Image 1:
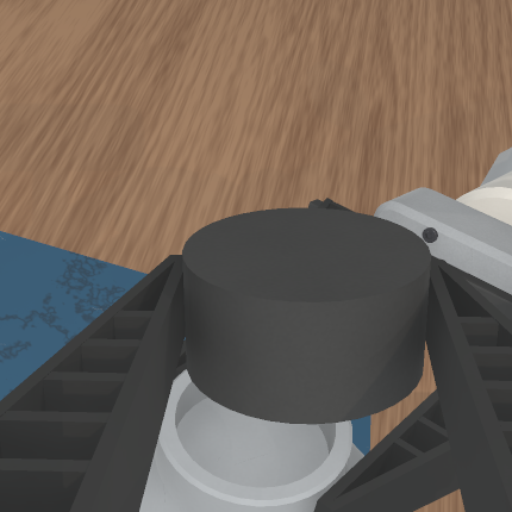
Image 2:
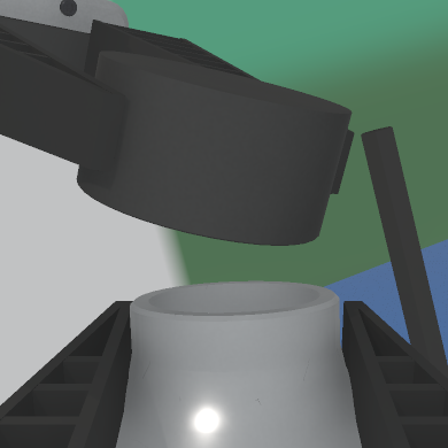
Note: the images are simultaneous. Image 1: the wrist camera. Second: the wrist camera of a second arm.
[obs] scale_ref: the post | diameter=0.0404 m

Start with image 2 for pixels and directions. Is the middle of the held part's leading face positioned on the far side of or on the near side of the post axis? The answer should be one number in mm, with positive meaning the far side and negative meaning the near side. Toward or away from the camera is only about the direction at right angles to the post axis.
-4.5
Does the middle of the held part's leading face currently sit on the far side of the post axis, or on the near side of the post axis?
near side
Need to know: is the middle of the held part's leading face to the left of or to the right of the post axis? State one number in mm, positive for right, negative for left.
-5.9
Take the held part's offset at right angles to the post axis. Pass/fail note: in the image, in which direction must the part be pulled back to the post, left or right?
Right
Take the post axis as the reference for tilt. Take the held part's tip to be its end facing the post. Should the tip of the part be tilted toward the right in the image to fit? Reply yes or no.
yes
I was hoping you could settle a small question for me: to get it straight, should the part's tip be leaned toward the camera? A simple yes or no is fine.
Yes
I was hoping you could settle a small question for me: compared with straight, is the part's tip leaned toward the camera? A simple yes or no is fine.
No
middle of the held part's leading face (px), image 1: x=304, y=358
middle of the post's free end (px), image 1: x=256, y=419
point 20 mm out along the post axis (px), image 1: x=267, y=349
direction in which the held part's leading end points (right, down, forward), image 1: [-0.01, 0.94, 0.34]
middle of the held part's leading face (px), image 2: x=199, y=204
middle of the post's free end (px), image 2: x=234, y=296
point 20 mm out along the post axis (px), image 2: x=230, y=192
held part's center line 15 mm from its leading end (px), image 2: x=217, y=125
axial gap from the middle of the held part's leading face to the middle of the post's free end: 18.2 mm
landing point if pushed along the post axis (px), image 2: x=203, y=301
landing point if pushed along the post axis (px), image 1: x=291, y=421
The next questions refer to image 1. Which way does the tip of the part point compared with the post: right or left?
Right
